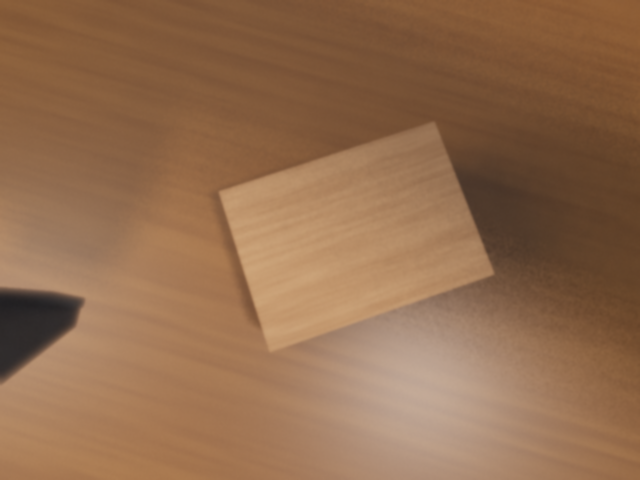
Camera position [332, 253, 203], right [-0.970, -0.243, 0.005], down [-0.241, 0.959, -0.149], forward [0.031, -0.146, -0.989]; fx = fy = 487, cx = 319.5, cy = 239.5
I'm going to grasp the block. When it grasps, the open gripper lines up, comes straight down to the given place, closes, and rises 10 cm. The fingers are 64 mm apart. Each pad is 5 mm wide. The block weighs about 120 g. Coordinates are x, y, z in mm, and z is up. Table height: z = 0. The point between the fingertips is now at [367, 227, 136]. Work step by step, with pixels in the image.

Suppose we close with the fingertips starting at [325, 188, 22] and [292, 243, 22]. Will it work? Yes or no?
Open fingertips: [376, 152] and [429, 312]
Their height above the table: 22 mm
Way in: clear.
The fingers overlap it by 28 mm from their tips.
Width at the pads: 53 mm
Once gripped, the pads press on it head-on.
Weight: about 120 g
Center of mass: [350, 243], 21 mm horizontally from the middle of where it's gripped
The pads can hold that.
Answer: Yes
